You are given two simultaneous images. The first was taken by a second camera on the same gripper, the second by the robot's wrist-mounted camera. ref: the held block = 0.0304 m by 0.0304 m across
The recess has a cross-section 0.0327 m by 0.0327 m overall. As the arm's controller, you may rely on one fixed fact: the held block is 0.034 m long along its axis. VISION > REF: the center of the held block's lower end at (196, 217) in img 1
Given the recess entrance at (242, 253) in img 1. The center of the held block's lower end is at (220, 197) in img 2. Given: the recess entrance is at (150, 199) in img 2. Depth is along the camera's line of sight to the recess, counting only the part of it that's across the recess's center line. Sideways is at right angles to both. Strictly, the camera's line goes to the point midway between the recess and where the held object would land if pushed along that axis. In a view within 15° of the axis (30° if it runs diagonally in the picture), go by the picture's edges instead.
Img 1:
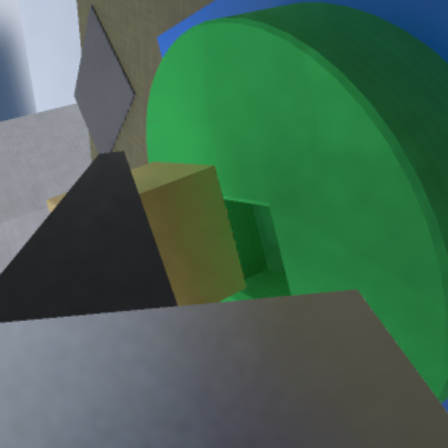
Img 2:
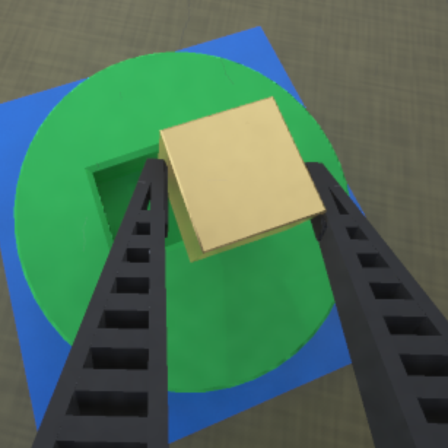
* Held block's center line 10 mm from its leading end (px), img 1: (164, 230)
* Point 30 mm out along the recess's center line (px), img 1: (156, 291)
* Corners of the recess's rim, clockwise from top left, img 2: (91, 171), (177, 142), (212, 229), (119, 263)
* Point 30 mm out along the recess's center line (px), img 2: (151, 175)
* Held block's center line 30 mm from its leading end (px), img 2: (237, 173)
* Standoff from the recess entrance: 17.2 mm
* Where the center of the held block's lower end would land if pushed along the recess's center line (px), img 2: (212, 208)
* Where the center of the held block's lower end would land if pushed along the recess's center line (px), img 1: (248, 197)
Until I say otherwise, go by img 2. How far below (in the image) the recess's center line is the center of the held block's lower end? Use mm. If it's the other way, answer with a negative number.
3.2
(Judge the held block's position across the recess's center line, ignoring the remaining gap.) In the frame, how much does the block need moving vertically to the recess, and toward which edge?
3.2 mm, toward the top edge
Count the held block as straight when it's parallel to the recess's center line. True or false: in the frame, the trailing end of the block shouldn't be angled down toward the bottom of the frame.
True
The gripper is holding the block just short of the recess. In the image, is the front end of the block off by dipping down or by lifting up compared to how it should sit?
up
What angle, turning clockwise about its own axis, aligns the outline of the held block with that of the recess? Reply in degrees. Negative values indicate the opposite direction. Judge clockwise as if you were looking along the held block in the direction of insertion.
-2
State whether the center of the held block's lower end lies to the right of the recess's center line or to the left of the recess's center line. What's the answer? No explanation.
Right
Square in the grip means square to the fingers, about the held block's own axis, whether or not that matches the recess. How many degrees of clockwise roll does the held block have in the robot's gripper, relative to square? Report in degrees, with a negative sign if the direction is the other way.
-19
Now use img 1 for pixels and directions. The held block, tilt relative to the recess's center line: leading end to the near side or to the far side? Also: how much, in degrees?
Far side, 1°
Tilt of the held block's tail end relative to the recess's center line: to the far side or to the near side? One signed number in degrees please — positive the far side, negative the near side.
-1
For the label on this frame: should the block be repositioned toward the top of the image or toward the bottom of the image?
Bottom
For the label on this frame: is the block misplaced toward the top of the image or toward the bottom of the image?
Top
